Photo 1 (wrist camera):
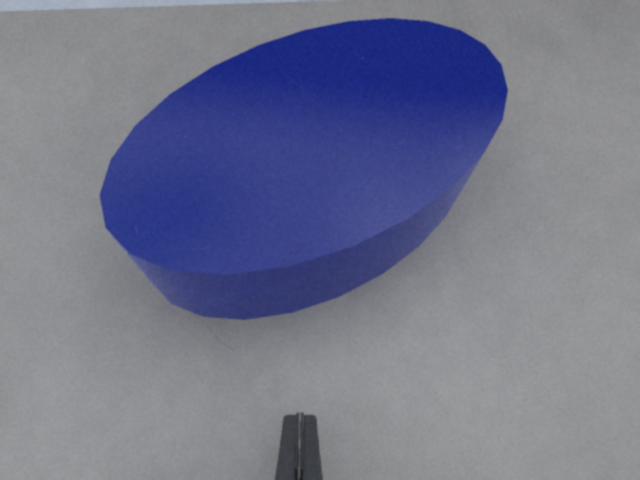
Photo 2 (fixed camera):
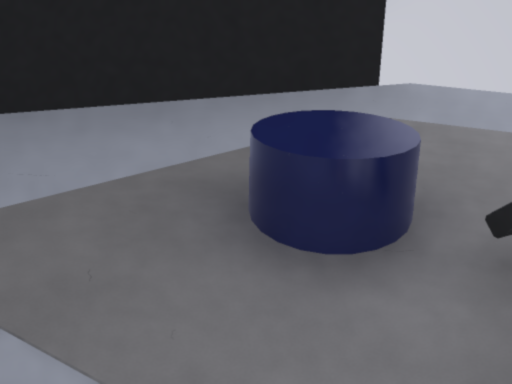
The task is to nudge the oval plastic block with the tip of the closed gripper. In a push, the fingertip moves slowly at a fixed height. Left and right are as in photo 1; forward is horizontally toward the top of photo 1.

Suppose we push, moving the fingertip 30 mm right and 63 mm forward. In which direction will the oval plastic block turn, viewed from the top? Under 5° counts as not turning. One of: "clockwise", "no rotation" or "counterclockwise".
counterclockwise

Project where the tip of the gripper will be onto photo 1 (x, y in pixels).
[383, 241]

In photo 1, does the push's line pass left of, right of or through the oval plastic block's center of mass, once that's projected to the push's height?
Right of it
